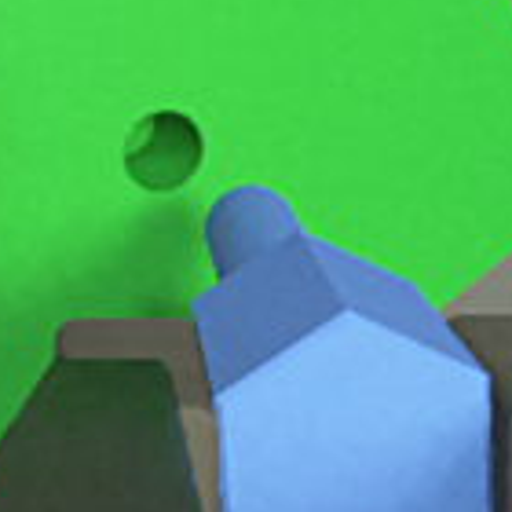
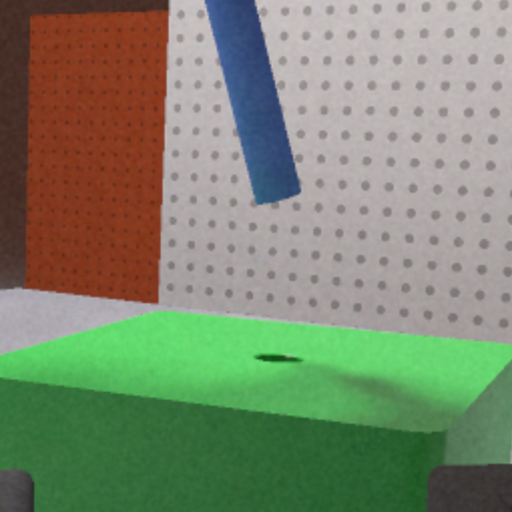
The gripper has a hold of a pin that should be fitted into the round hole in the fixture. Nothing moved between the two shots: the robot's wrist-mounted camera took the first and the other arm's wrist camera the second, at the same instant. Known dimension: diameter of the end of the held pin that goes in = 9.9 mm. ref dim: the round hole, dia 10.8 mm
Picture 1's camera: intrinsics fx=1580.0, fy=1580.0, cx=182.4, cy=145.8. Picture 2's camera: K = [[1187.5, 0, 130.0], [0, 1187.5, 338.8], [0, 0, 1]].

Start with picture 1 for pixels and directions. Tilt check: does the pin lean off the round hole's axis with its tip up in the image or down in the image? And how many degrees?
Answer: down, 6 deg
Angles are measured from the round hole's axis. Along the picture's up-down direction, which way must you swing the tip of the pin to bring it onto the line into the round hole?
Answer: Upward
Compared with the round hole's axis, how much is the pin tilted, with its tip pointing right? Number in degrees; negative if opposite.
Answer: 17
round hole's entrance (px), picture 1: (164, 152)
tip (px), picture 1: (249, 229)
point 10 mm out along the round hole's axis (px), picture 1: (191, 172)
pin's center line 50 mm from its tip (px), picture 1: (310, 363)
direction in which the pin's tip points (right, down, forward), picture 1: [-0.05, -0.15, 0.99]
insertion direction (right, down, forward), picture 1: [-0.34, -0.24, 0.91]
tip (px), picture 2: (278, 197)
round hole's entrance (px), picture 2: (279, 357)
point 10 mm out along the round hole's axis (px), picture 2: (281, 312)
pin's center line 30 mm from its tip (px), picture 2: (243, 57)
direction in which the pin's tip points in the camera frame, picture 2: [0.27, 0.94, 0.23]
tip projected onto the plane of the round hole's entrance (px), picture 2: (270, 358)
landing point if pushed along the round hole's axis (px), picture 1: (146, 153)
